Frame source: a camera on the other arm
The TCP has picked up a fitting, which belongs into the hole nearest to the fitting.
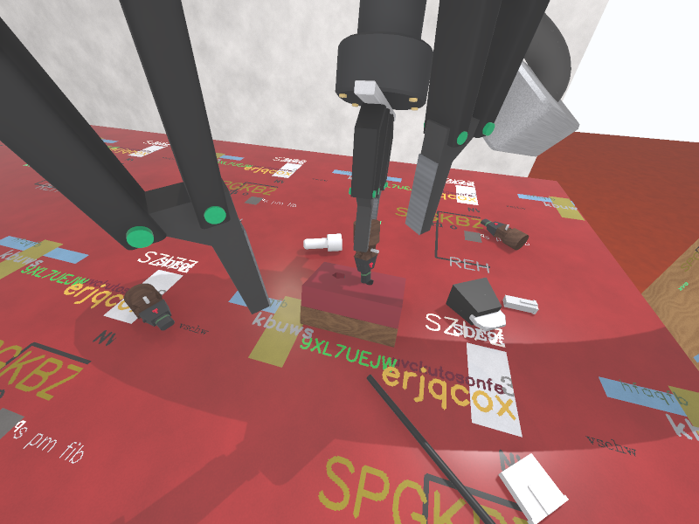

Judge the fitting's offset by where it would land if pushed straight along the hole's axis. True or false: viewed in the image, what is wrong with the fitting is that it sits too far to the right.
False

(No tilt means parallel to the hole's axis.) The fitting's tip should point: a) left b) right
a

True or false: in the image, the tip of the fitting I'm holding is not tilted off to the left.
True

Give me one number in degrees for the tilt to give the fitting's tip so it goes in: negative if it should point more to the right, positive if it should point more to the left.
+6°
